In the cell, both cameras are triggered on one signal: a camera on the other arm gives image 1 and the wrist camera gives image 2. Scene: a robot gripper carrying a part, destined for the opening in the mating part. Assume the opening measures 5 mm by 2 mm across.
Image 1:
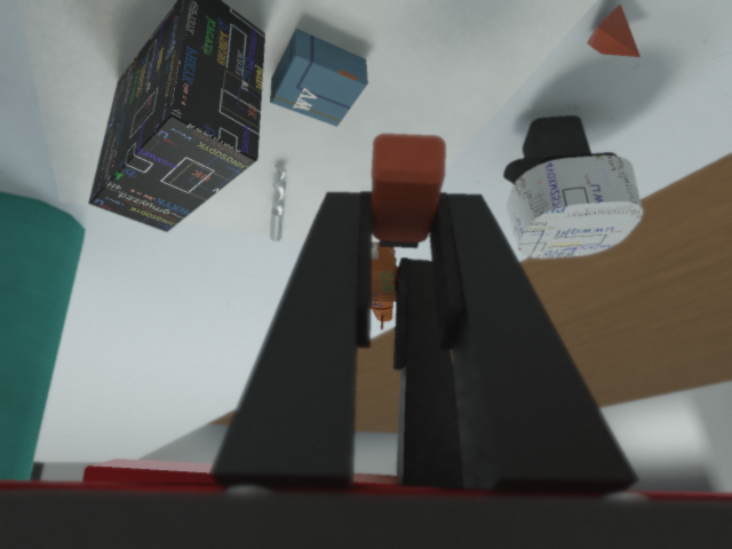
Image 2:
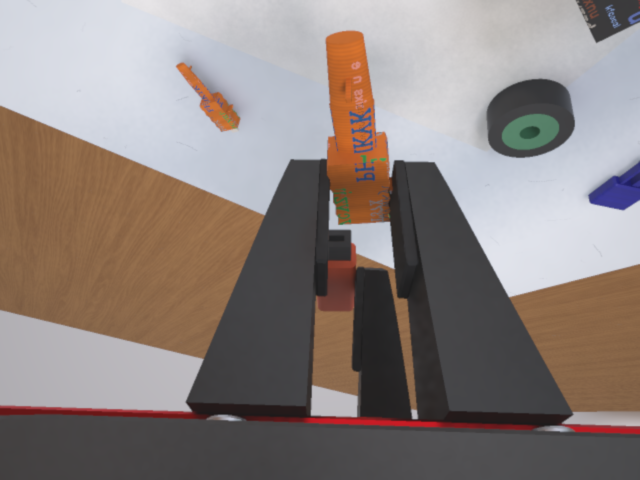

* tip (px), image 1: (366, 245)
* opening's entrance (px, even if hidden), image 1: (399, 235)
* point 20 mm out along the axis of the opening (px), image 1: (395, 263)
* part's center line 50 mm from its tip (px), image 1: (384, 316)
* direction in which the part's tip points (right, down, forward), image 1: [-0.12, -0.42, -0.90]
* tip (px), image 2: (364, 220)
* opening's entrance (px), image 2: (334, 238)
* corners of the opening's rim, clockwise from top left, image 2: (325, 235), (344, 235), (344, 241), (325, 240)
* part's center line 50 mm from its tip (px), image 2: (345, 47)
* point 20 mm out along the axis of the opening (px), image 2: (334, 185)
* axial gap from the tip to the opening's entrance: 7.3 mm
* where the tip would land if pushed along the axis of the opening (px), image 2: (363, 238)
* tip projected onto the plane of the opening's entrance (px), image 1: (365, 234)
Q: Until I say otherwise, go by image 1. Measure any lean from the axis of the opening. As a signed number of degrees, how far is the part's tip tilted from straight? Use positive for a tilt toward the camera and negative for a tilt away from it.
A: -7°
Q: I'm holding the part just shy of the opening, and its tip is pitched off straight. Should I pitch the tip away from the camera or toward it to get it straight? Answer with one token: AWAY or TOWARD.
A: TOWARD
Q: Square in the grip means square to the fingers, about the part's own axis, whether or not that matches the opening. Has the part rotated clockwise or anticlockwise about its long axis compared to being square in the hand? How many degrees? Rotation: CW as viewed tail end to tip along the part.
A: anticlockwise, 1°
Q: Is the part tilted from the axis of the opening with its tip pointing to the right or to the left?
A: left
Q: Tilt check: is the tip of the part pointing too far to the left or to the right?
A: left
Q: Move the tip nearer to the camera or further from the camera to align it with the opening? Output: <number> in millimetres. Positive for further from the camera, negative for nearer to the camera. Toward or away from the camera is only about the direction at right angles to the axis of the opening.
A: 0.0
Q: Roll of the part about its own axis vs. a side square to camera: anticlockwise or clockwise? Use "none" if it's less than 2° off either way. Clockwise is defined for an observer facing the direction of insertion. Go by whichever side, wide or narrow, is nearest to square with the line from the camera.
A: anticlockwise
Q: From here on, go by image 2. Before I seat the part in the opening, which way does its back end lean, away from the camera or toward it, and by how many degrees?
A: Toward the camera, by 7 degrees.
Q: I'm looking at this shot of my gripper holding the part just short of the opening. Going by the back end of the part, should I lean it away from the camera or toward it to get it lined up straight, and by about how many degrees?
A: Away from the camera, 7°
